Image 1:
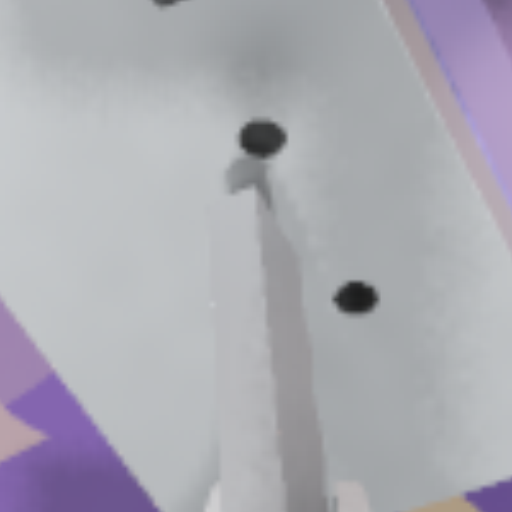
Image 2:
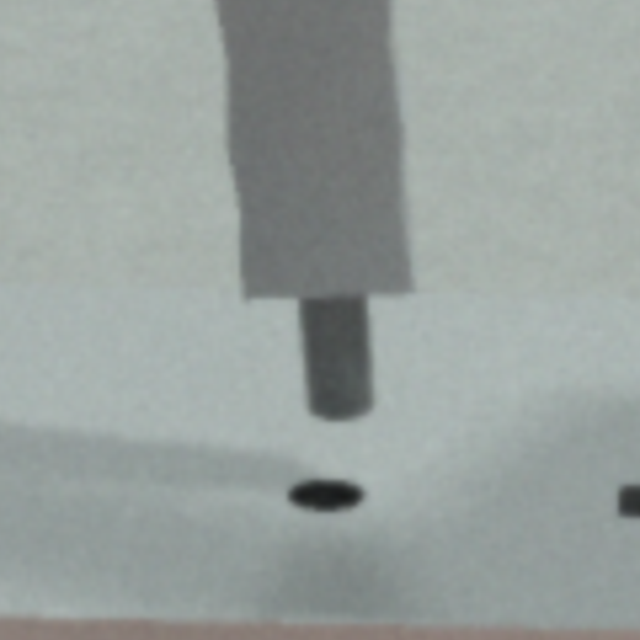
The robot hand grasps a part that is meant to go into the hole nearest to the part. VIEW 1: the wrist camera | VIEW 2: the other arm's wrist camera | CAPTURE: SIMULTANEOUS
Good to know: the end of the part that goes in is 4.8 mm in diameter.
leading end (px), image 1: (247, 171)
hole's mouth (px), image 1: (262, 139)
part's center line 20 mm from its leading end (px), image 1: (260, 310)
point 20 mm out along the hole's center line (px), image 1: (260, 263)
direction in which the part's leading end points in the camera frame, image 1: [-0.11, -0.51, 0.85]
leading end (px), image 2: (341, 406)
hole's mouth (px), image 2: (326, 495)
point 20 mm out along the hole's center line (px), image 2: (324, 222)
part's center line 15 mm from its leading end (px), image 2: (324, 204)
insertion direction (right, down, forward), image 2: [-0.01, 0.87, 0.50]
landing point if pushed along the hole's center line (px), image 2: (341, 488)
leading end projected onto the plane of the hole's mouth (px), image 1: (248, 136)
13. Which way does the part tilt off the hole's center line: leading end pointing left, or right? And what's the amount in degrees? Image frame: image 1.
left, 4.6°
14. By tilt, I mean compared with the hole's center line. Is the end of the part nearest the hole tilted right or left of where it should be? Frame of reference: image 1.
left
